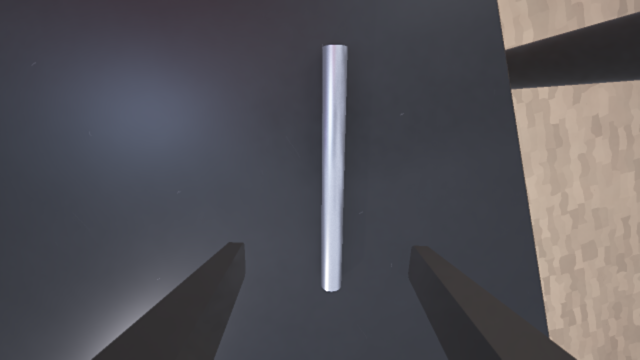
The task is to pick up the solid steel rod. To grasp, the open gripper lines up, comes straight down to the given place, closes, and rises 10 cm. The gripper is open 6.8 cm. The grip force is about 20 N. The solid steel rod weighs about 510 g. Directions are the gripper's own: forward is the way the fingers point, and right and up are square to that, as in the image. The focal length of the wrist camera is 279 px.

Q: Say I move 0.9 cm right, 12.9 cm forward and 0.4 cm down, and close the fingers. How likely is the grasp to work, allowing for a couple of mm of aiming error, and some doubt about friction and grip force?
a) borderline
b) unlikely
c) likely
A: b
